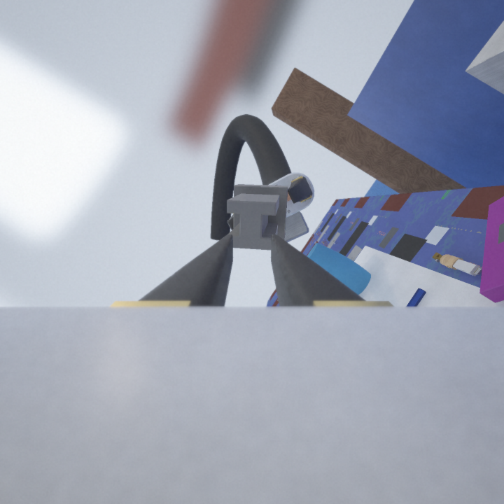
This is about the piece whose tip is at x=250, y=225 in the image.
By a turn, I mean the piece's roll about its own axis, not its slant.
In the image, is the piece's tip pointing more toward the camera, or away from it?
Toward

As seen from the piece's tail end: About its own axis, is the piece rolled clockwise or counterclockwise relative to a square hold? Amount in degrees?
Counterclockwise, 30°

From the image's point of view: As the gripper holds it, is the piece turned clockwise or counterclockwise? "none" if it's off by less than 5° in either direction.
Clockwise
